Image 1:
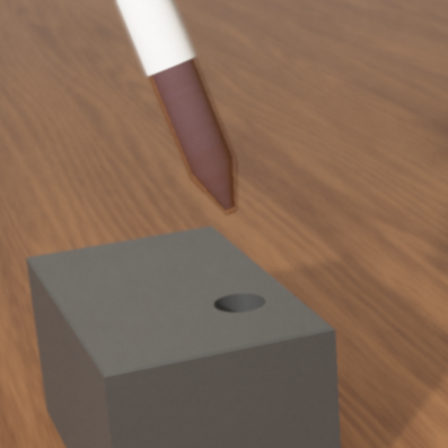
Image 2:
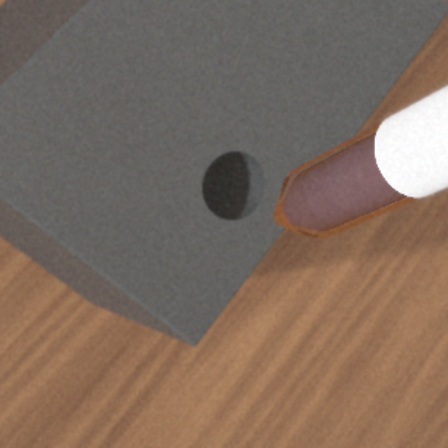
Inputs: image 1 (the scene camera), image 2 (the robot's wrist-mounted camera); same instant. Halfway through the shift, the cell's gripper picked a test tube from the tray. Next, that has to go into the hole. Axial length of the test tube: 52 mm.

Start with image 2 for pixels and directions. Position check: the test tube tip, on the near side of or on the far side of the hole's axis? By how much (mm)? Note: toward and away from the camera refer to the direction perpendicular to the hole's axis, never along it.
3.3 mm to the near side

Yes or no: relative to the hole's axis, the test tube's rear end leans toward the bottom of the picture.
no

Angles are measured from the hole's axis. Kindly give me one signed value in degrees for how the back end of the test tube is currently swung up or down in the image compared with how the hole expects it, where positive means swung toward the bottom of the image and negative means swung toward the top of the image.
-19°

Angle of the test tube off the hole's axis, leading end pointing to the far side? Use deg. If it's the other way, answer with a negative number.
+6

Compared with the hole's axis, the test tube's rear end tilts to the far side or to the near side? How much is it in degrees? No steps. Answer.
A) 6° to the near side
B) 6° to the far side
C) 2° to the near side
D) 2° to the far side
A
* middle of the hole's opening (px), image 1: (239, 302)
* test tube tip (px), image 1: (231, 212)
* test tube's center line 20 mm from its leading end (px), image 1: (184, 97)
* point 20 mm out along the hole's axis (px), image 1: (231, 190)
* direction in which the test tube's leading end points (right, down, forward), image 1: [0.36, 0.91, 0.22]
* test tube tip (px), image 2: (281, 217)
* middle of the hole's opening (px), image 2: (234, 185)
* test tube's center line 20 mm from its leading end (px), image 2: (380, 169)
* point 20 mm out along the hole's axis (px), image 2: (322, 200)
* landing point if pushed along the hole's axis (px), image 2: (206, 202)
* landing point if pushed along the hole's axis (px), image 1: (238, 312)

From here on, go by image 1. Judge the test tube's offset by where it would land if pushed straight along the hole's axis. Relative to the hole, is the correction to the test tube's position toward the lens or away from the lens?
Away from the lens
